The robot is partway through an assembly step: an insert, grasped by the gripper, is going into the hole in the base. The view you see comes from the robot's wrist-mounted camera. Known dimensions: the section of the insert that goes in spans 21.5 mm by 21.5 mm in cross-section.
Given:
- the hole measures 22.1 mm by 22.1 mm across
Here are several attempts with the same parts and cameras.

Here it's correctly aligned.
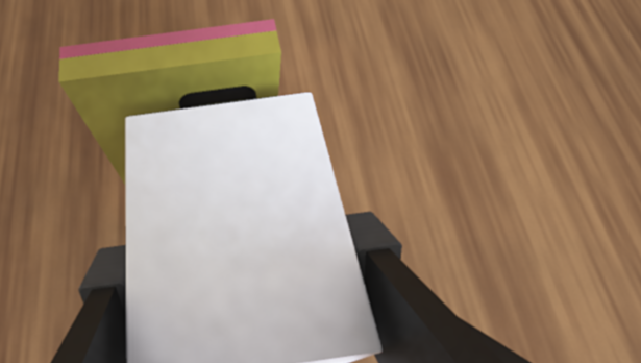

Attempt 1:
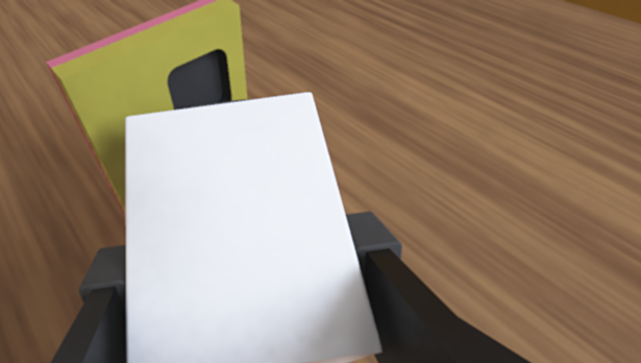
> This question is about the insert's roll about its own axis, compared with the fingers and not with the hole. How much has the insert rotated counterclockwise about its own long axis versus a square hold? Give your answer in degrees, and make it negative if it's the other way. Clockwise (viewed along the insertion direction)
0.0
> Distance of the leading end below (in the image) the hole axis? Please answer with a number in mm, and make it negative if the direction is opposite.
4.6
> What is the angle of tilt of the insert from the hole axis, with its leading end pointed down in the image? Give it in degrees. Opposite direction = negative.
-33.0
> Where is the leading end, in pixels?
(221, 126)
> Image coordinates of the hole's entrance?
(202, 91)
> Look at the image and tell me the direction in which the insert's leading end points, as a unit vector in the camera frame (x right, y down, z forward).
[-0.13, -0.93, 0.35]
